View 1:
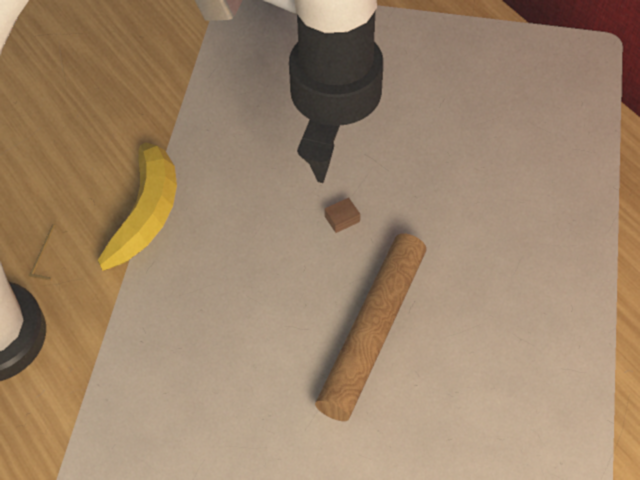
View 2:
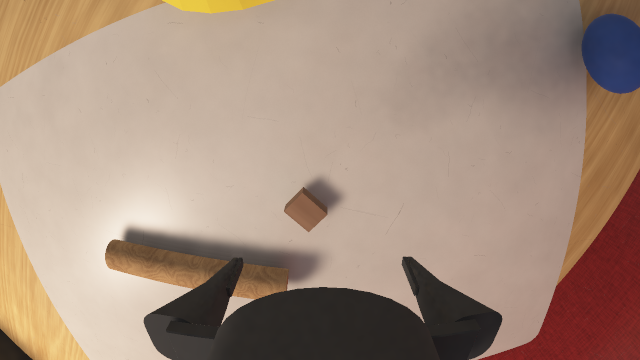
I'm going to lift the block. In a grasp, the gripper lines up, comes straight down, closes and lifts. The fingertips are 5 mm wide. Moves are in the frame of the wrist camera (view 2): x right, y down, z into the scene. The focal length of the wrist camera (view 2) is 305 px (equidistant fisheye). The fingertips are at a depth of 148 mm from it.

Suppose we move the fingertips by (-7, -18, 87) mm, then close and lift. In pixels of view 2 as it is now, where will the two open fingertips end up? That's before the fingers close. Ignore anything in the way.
(261, 210) and (364, 209)

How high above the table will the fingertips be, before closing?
6 mm

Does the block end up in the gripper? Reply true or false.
true

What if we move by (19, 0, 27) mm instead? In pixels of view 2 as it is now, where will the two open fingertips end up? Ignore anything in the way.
(285, 250) and (420, 247)

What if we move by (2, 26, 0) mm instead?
(249, 307) and (402, 306)
